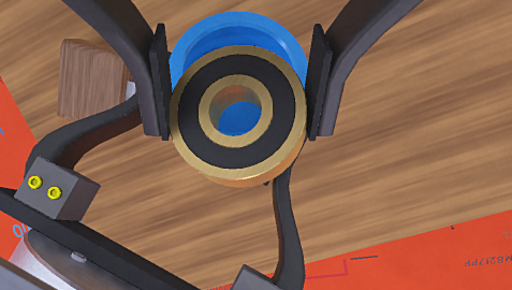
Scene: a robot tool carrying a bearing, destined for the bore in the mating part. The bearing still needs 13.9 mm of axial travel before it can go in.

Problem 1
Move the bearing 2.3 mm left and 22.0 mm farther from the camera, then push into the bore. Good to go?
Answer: No. Swing the bearing's back end 11° right, pivoting on its leading end. Then make that move, and guide it straight in.

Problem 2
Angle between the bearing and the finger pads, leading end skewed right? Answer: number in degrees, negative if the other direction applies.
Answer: 11

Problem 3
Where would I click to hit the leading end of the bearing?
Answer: (241, 124)

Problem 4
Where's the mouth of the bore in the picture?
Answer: (238, 76)

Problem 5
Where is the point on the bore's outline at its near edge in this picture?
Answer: (234, 131)

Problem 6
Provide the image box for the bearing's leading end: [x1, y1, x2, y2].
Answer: [180, 65, 306, 187]

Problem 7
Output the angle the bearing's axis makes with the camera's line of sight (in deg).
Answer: 21

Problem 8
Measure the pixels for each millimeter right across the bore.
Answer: 2.9

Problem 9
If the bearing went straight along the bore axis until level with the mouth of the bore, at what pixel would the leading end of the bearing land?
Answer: (240, 138)

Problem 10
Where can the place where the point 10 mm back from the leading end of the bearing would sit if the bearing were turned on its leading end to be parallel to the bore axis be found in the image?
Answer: (243, 112)

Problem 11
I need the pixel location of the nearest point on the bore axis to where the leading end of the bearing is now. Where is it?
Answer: (239, 56)

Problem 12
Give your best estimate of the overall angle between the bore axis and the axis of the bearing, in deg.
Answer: 11

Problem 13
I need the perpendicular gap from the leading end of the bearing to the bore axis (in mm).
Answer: 22.1
